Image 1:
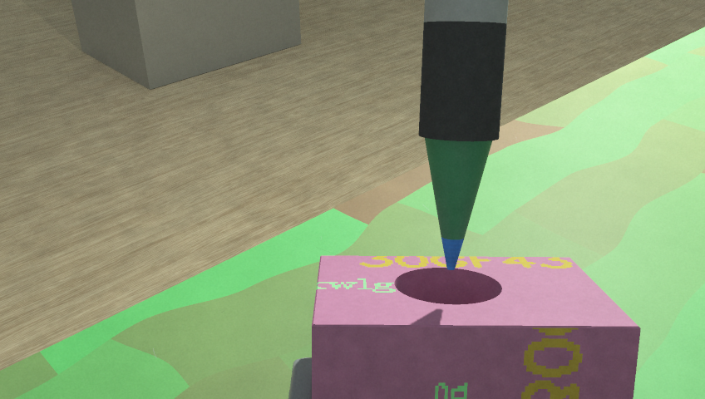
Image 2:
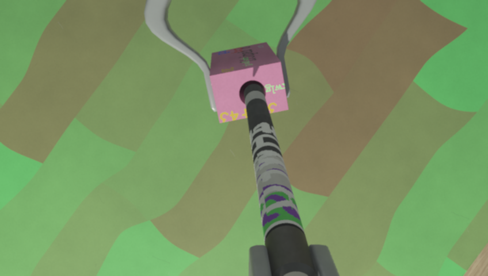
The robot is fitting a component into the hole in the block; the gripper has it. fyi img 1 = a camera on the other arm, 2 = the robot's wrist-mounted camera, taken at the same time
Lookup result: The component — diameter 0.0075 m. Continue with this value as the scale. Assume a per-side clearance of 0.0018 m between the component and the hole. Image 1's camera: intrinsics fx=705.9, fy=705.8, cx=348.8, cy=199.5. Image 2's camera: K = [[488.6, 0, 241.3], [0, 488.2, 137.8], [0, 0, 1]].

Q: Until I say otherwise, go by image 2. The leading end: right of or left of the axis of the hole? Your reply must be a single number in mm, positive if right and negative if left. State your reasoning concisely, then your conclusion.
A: Leading end at (252, 85), hole at (252, 93)
Gap along the axis ≈ 3.1 mm
Pushed straight in, it lands at (251, 83)
Its miss has a component of 1.0 px left
Scale that way ≈ 2.41 px/mm
Offset = 1.0 / 2.41 = 0.4 mm
Answer: -0.4

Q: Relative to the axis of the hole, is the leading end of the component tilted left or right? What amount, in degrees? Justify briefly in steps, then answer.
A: Leading end at (252, 85)
50 mm back along its center line: (260, 123)
If it were straight, that would be at (262, 119)
The difference has a component of 2.1 px left
At about 3.21 px/mm, that's 2.1 / 3.21 = 0.7 mm
Its tail end leans asin(0.7 / 50) = 1° that way, so its leading end points right
Answer: Right, 1°

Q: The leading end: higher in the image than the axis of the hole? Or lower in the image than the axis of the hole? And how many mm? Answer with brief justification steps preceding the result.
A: Leading end at (252, 85), hole at (252, 93)
Gap along the axis ≈ 3.1 mm
Pushed straight in, it lands at (251, 83)
Its miss has a component of 9.6 px up in the image
Scale that way ≈ 2.37 px/mm
Offset = 9.6 / 2.37 = 4.1 mm
Answer: Higher, 4.1 mm
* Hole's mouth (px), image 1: (447, 284)
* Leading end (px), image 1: (450, 269)
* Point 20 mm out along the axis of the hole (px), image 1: (455, 92)
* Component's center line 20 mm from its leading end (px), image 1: (462, 61)
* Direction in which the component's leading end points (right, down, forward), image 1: [-0.03, 0.98, 0.20]
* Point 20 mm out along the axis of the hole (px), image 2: (255, 105)
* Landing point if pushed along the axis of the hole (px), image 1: (449, 298)

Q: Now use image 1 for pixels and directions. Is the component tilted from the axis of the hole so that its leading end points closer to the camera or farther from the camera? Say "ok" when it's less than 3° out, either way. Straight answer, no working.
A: ok
